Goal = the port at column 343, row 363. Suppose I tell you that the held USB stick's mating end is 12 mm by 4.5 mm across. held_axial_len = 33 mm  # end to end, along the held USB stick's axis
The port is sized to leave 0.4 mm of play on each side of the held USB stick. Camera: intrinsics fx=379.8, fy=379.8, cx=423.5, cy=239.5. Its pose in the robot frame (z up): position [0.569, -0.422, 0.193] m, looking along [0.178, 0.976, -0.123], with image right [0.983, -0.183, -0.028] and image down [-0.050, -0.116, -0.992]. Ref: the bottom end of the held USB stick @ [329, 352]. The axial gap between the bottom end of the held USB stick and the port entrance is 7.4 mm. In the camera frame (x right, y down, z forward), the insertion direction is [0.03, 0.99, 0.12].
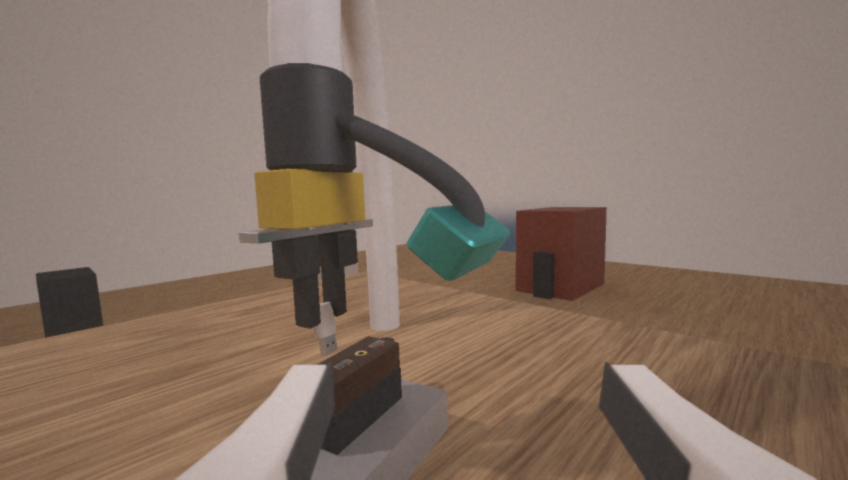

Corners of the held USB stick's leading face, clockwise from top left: [320, 355], [333, 349], [338, 349], [325, 355]
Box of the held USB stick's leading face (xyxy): [320, 349, 338, 355]
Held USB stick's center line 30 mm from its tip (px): [321, 309]
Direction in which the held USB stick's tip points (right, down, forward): [0.18, 0.98, 0.03]
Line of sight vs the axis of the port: 66°
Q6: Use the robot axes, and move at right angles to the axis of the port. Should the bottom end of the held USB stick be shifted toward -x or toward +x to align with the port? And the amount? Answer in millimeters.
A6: +x, 8.8 mm
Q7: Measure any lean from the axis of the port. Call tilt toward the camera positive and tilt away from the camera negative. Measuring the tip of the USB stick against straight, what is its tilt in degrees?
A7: +7°
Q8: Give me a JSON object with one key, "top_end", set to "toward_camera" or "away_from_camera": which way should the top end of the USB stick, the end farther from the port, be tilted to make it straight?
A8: {"top_end": "toward_camera"}
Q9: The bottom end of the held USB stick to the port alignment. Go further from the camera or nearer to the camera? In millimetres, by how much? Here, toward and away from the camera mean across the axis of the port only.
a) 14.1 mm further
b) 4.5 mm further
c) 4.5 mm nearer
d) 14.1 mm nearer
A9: c
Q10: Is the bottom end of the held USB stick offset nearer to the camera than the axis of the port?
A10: No
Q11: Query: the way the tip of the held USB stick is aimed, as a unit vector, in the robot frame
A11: [0.13, -0.11, -0.98]
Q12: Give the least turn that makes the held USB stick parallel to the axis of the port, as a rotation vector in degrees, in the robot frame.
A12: [7, 8, 0]
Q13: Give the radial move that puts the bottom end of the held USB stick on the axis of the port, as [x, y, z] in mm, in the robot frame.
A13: [8.8, -4.0, 0.0]
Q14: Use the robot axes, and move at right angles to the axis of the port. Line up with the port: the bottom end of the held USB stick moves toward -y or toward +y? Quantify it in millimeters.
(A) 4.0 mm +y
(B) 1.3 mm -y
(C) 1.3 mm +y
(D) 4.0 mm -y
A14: D
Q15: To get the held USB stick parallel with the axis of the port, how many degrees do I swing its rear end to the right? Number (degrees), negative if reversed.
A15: 7
